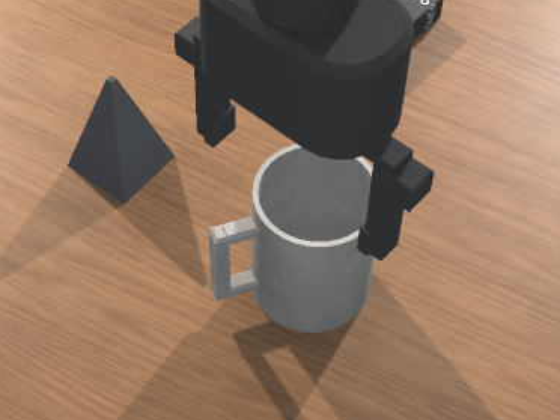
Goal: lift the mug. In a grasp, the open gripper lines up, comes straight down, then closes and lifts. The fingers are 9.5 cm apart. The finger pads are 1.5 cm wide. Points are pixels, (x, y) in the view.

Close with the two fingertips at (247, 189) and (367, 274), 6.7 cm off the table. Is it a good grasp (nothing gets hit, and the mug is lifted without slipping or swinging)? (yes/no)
yes
